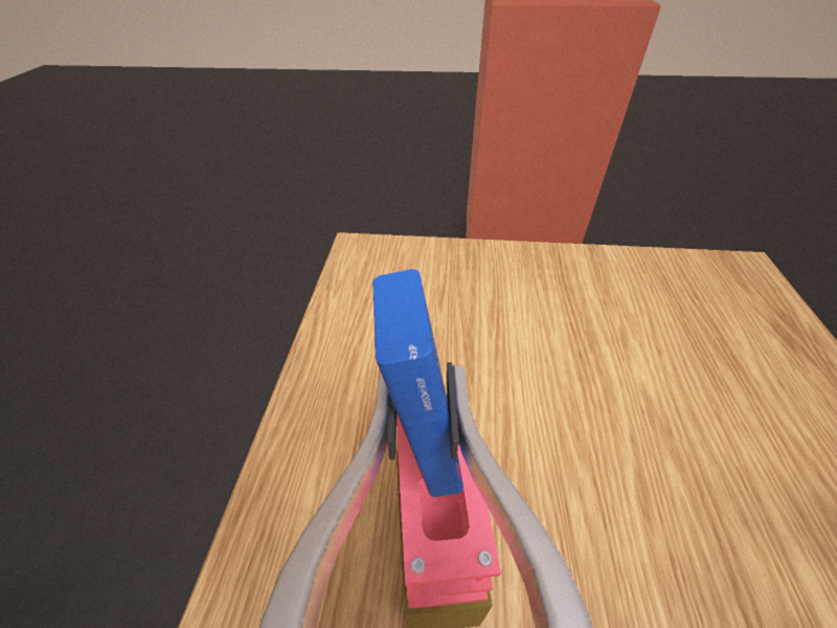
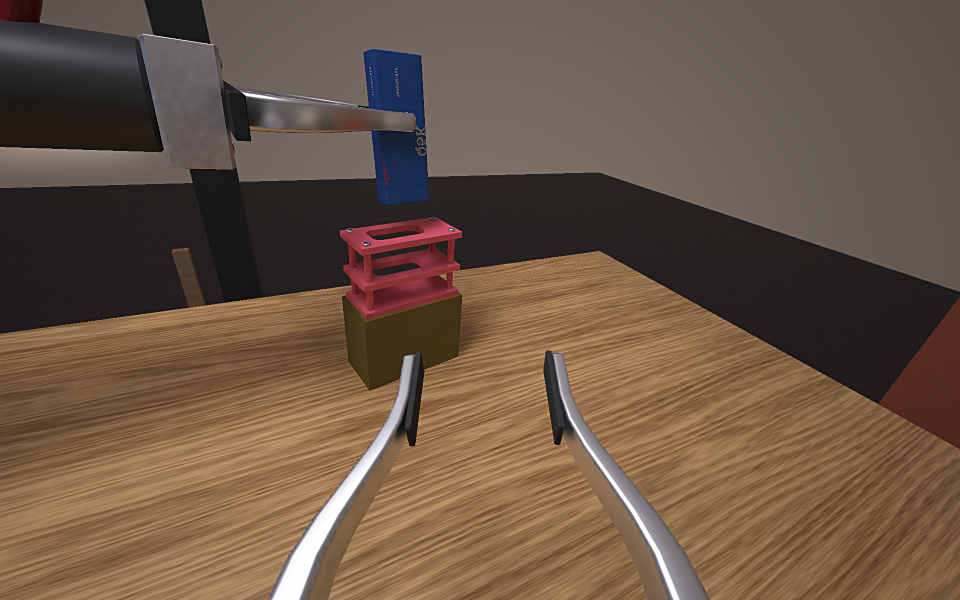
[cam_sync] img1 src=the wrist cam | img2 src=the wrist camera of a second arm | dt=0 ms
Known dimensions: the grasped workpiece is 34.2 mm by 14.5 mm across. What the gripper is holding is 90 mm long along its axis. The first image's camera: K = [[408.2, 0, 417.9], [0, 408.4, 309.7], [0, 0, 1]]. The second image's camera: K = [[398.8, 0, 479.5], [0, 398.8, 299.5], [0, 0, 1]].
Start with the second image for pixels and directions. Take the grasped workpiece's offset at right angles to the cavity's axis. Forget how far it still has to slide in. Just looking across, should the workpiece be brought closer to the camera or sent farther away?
closer
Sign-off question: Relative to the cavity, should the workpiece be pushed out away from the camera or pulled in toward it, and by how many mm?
In toward the camera, 3.1 mm
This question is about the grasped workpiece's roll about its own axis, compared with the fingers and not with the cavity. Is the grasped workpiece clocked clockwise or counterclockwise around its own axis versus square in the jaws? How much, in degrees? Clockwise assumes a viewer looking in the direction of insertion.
Counterclockwise, 5.6°
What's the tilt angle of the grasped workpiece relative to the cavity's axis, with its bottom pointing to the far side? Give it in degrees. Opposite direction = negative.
-8.2
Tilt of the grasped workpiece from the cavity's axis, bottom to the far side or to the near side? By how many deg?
Near side, 8.2°
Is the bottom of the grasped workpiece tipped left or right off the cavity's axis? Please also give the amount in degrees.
Right, 3.8°
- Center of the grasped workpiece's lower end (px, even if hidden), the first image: [441, 455]
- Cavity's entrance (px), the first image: [441, 491]
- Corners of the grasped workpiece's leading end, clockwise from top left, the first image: [421, 423], [450, 417], [463, 491], [430, 497]
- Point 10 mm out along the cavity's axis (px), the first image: [442, 482]
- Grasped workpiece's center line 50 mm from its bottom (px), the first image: [422, 390]
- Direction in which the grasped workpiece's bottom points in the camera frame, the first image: [0.17, 0.69, 0.70]
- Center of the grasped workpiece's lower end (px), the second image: [404, 201]
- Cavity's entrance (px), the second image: [396, 232]
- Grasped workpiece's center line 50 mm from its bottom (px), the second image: [398, 123]
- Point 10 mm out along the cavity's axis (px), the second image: [395, 218]
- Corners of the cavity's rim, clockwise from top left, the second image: [363, 231], [413, 224], [427, 232], [375, 241]
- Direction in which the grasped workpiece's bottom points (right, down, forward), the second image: [0.01, 0.93, 0.37]
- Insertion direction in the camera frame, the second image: [-0.08, 0.87, 0.49]
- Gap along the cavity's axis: 21.3 mm
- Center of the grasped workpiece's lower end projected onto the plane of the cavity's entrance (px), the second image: [404, 230]
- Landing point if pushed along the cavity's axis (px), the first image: [439, 475]
